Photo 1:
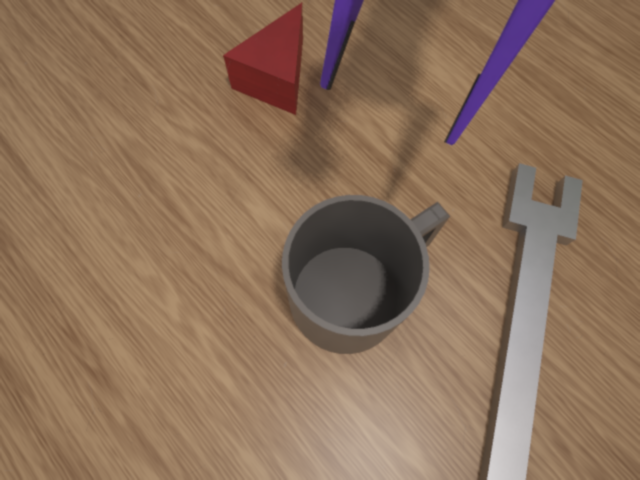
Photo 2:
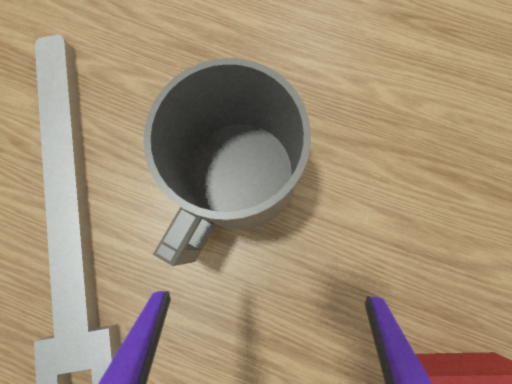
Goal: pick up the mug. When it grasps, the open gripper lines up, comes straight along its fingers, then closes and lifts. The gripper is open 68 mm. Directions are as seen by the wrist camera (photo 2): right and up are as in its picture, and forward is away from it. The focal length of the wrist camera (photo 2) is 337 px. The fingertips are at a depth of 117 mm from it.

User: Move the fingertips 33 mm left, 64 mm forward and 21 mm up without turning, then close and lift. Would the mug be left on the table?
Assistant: No.

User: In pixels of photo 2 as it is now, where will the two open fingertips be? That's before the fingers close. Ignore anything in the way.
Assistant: (139, 220) and (265, 222)

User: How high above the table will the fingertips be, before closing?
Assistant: 62 mm

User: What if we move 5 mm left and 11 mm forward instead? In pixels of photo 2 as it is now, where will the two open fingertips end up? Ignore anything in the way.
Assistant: (165, 286) and (343, 290)

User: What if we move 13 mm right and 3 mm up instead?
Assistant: (207, 286) and (403, 291)

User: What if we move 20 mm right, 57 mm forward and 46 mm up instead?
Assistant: (235, 173) and (367, 174)

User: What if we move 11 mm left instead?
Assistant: (138, 294) and (332, 299)
